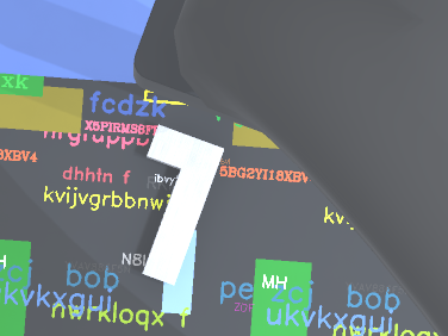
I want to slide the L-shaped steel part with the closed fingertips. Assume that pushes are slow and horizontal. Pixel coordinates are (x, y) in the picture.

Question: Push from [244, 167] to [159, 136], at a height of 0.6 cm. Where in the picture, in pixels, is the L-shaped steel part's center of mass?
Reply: [180, 198]

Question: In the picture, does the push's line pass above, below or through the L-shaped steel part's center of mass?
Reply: Above it

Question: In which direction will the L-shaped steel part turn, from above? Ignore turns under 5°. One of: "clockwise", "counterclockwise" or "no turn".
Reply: counterclockwise
